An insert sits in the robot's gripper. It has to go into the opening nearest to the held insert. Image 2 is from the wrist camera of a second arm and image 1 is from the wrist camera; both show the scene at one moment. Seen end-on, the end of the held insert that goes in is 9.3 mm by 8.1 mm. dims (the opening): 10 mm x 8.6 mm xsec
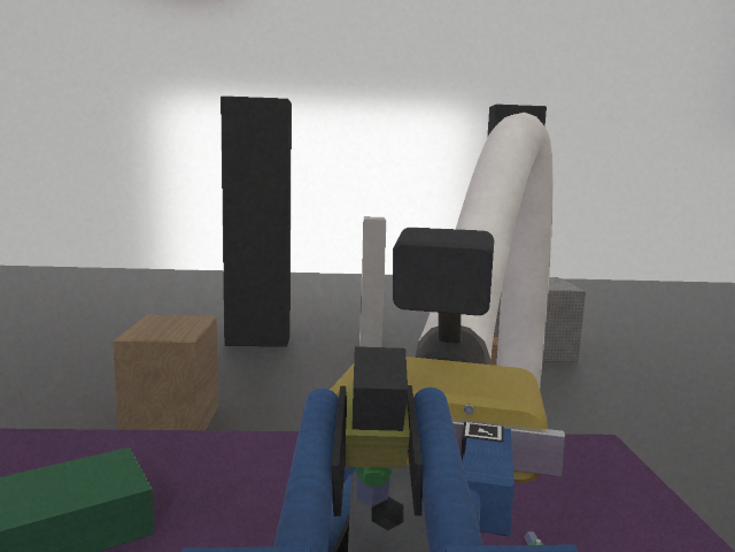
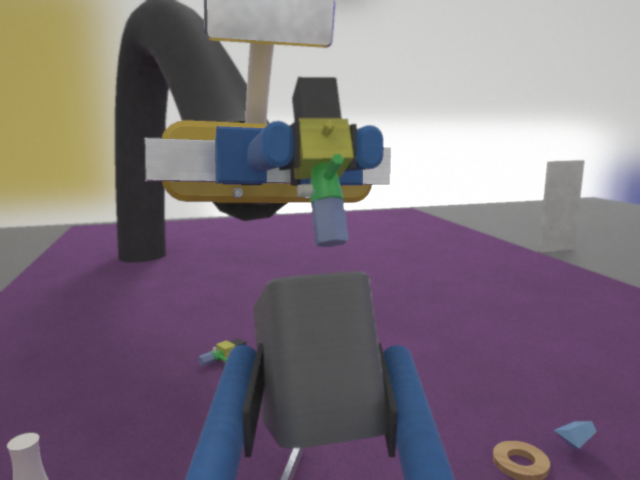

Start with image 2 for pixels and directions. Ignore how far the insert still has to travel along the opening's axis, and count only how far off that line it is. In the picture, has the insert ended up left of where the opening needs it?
No
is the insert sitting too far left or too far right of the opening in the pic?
too far right
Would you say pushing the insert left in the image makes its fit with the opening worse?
No
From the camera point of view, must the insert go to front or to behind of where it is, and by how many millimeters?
To front, 1.2 mm
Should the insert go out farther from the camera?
No
